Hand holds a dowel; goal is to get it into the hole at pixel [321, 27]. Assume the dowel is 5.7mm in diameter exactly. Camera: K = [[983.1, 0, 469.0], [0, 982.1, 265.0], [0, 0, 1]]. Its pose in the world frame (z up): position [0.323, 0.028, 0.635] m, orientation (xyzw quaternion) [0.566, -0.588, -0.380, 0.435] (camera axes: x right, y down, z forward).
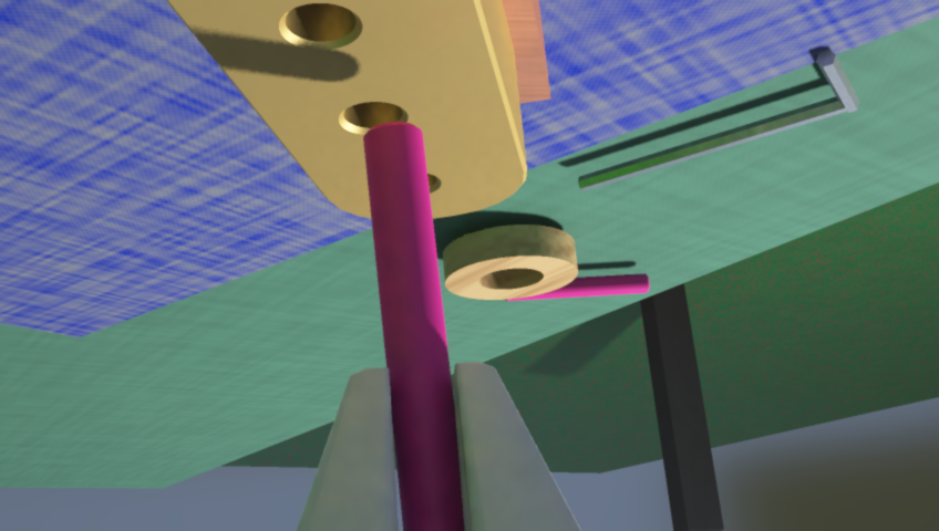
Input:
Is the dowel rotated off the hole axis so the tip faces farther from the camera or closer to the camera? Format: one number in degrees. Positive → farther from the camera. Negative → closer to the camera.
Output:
-6
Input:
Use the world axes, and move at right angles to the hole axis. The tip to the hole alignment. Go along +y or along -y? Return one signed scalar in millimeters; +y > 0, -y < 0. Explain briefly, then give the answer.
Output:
Move right ≈ -6.1 mm, along [-0.06, -1.00, 0.00]
Move farther from the camera ≈ -8.9 mm, along [-1.00, 0.06, 0.00]
y: -6.1 × -1.0 + -8.9 × 0.06 = 5.6 mm
Answer: 5.6
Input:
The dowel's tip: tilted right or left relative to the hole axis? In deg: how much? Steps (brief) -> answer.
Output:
Tip at (392, 130)
30 mm back along its center line: (426, 446)
If it were straight, that would be at (411, 443)
The difference has a component of 16.6 px right
At about 11.45 px/mm, that's 16.6 / 11.45 = 1.4 mm
Its rear end leans asin(1.4 / 30) = 3° that way, so its tip points left
Answer: 3 degrees left
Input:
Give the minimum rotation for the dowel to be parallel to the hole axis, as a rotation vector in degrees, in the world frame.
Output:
[-2, 6, 0]
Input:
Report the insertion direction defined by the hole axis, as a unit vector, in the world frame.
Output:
[0.00, 0.00, -1.00]
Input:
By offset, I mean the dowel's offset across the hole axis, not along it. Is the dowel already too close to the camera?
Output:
No
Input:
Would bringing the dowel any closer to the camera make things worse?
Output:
No
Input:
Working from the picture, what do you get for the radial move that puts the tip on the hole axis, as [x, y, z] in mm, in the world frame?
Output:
[9.2, 5.5, 0.0]
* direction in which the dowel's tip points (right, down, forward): [-0.12, -0.97, 0.22]
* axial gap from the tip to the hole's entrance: 5.9 mm
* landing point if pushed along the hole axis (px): (389, 77)
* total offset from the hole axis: 10.8 mm
